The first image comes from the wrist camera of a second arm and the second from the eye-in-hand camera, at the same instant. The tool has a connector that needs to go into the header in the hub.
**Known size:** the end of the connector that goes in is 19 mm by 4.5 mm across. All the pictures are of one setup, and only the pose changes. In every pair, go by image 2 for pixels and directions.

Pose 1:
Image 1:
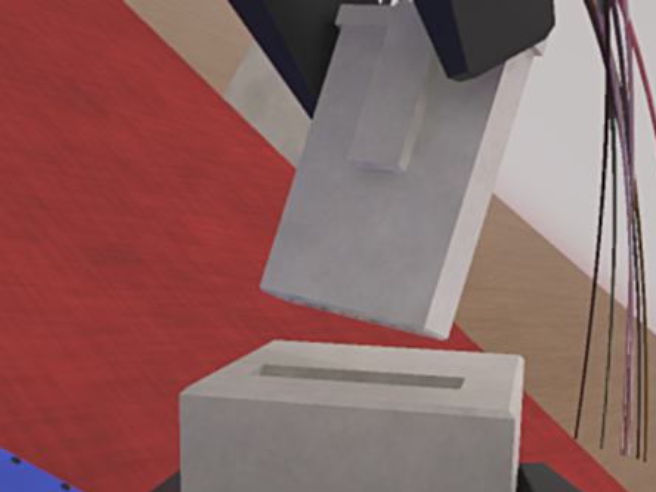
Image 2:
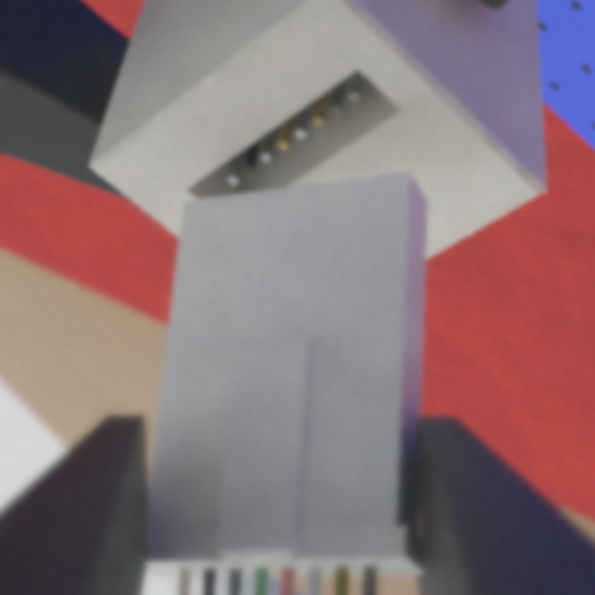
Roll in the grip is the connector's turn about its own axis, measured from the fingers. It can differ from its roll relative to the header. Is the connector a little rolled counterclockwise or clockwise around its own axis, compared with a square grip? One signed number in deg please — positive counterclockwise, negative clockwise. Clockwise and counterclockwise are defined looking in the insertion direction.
23

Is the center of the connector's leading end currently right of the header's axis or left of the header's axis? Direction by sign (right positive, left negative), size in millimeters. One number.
1.7

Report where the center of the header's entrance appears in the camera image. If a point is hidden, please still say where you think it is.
(289, 151)

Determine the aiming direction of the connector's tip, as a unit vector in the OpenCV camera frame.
[0.08, -0.90, 0.43]

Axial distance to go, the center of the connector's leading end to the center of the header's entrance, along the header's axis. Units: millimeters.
5.5 mm

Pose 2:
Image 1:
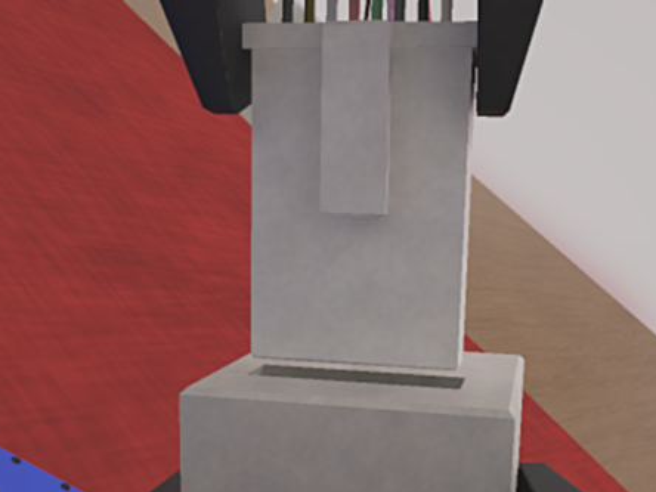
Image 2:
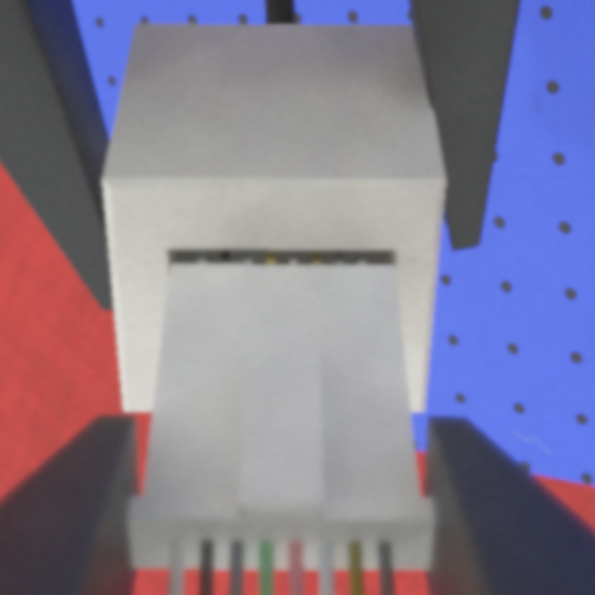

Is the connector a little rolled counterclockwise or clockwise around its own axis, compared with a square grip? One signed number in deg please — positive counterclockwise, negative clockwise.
0

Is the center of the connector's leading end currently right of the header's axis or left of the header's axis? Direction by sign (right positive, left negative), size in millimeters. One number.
0.0

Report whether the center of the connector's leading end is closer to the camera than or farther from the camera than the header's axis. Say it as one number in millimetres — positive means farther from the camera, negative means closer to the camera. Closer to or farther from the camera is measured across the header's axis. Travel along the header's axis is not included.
0.0

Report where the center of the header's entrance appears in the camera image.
(282, 273)

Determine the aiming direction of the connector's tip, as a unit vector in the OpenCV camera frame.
[0.00, -0.59, 0.81]

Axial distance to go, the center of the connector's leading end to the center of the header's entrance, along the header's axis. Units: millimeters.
1.5 mm
